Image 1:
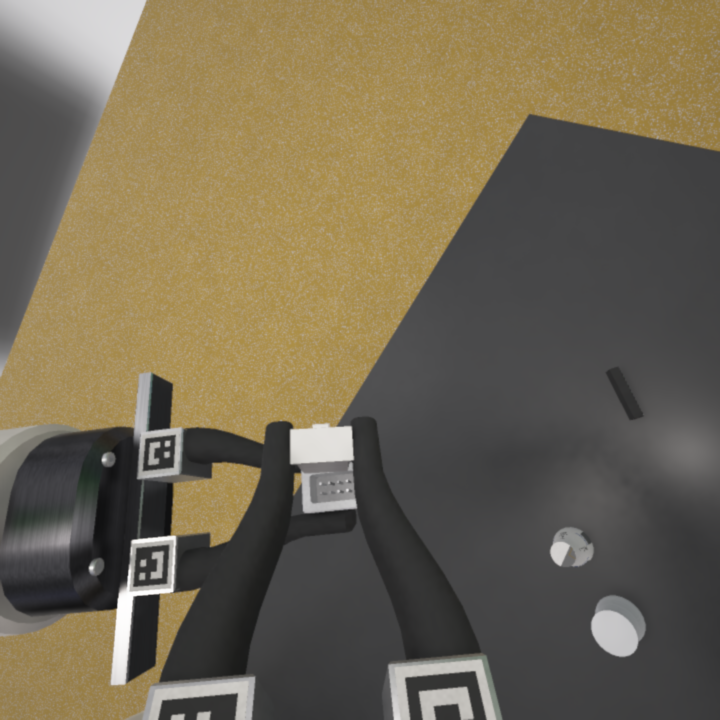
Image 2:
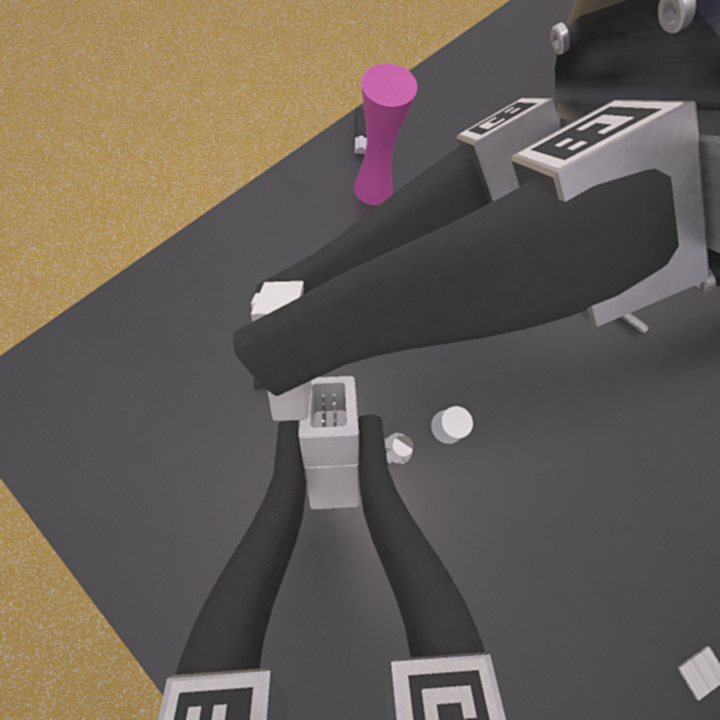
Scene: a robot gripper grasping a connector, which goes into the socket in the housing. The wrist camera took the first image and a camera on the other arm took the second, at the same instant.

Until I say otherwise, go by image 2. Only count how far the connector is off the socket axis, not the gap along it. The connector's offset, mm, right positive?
-8.9 mm
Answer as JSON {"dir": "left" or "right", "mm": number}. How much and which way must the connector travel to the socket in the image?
{"dir": "right", "mm": 8.9}
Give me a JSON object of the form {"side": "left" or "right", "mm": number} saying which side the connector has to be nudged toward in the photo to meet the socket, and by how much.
{"side": "right", "mm": 8.9}
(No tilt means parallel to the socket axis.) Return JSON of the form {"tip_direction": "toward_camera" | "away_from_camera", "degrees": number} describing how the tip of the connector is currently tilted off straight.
{"tip_direction": "toward_camera", "degrees": 9}
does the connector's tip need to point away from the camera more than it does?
yes
